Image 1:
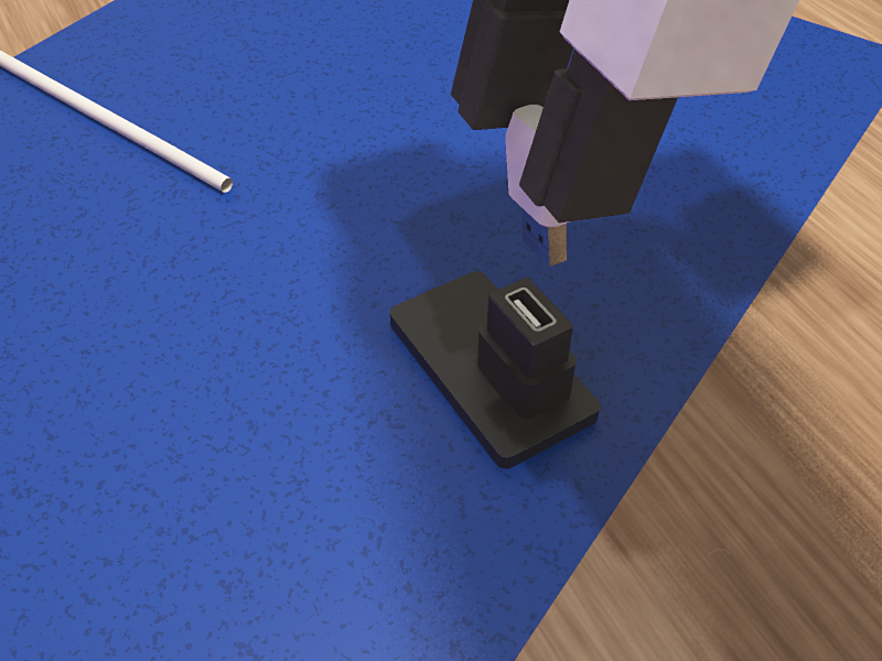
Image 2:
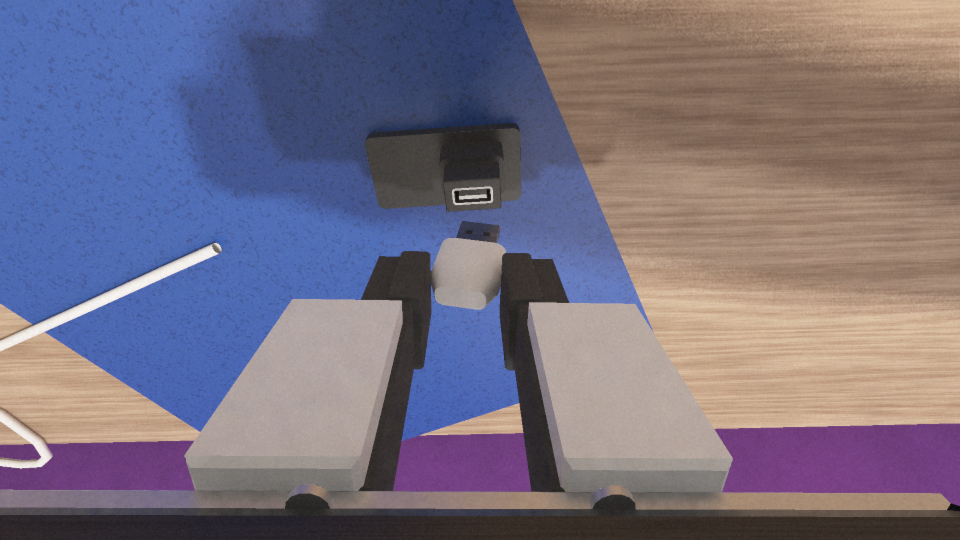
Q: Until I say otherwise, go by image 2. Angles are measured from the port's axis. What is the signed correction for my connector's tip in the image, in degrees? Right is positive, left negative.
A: -10°
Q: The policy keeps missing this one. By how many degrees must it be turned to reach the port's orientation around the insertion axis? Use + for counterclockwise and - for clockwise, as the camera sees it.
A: 5°
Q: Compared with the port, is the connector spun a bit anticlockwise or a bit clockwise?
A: clockwise
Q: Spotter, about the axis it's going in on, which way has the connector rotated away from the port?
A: Clockwise
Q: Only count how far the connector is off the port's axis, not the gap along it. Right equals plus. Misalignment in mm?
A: 2 mm
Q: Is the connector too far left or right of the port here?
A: right
